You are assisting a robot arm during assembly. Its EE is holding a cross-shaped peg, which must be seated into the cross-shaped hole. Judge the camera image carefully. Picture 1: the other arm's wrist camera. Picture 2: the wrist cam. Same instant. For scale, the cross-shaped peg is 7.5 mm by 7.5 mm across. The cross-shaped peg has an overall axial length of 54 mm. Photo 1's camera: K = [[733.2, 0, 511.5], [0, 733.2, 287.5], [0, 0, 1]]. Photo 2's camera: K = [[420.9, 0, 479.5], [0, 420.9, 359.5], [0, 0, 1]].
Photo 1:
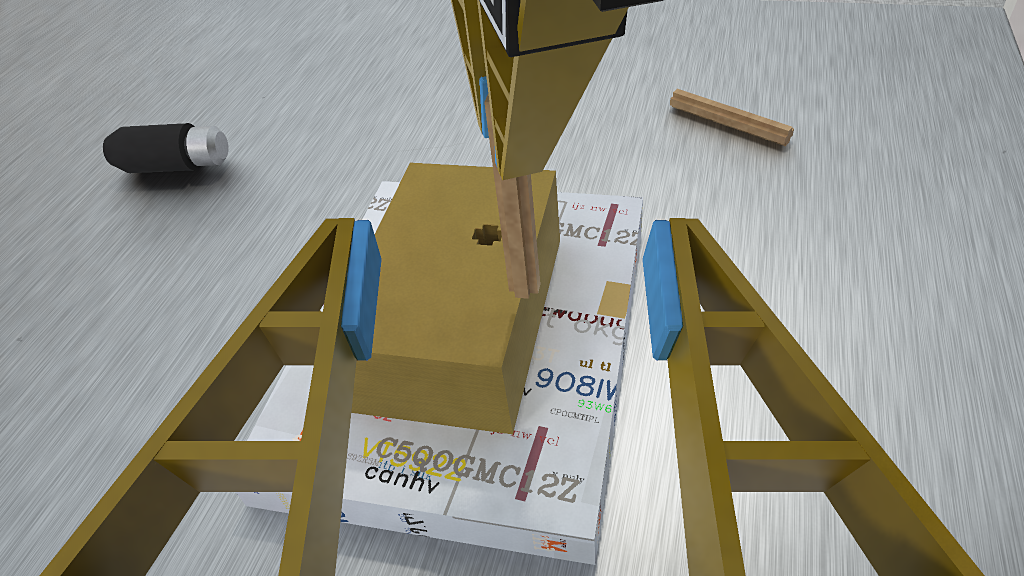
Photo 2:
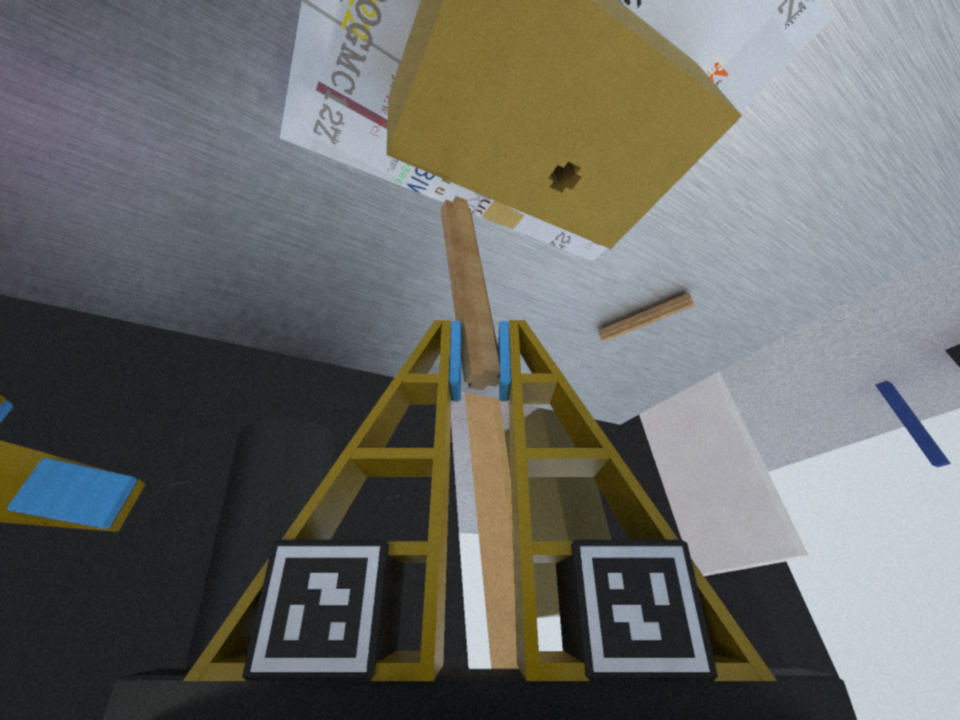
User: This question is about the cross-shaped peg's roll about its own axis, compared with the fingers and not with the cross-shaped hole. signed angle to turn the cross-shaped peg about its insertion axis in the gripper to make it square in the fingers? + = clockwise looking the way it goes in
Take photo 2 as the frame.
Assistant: -28°
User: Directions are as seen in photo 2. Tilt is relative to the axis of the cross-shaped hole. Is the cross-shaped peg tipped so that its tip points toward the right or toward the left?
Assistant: Its tip points toward the left.
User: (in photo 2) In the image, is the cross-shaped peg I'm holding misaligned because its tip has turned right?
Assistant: No
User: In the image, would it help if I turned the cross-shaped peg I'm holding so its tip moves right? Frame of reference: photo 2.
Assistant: Yes
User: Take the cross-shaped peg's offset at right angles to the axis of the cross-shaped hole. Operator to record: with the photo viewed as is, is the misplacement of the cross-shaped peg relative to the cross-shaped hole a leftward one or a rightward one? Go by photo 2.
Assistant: Leftward
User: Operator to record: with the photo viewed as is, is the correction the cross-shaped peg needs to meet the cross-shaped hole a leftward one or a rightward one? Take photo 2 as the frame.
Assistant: Rightward
